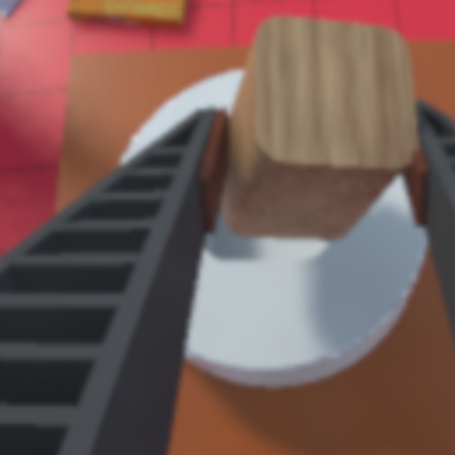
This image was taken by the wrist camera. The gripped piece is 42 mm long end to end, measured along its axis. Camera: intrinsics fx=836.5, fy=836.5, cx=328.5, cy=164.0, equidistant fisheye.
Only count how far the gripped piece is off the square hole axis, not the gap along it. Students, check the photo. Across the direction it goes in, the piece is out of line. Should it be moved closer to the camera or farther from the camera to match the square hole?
Farther
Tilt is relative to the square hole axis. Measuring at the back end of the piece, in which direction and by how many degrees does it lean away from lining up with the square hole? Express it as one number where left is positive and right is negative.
-14°
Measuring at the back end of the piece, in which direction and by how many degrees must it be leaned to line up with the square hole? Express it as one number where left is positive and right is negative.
+14°
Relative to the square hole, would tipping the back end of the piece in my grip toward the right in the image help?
No
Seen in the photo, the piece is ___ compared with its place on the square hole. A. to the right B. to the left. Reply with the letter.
A
